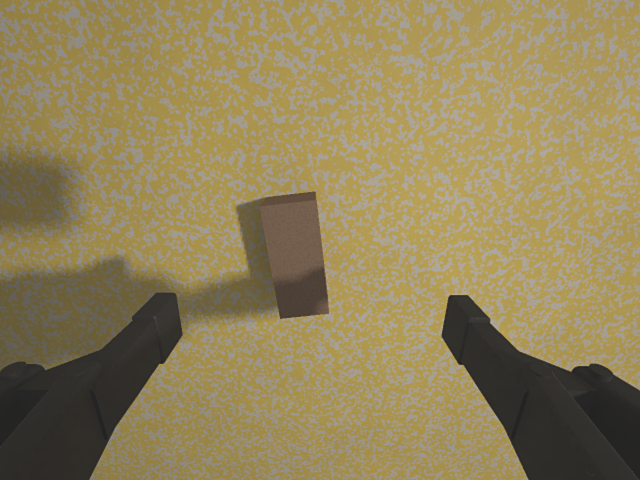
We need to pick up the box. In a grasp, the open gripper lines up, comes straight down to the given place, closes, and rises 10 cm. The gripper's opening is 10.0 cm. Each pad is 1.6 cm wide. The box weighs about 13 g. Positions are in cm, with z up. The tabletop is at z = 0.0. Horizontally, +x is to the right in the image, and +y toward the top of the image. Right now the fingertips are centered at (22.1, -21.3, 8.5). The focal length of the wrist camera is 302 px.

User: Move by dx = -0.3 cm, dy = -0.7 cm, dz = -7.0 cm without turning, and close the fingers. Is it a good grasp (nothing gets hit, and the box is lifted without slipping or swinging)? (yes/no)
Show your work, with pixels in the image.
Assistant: Open fingertips: (225, 258) and (390, 260)
Their height above the table: 1.4 cm
Way in: clear.
The fingers overlap it by 1.1 cm from their tips.
Width at the pads: 3.0 cm
Once gripped, the pads press on it head-on.
Weight: about 13 g
Center of mass: (297, 255), 0.2 cm horizontally from the middle of where it's gripped
The pads can hold that.
Answer: yes
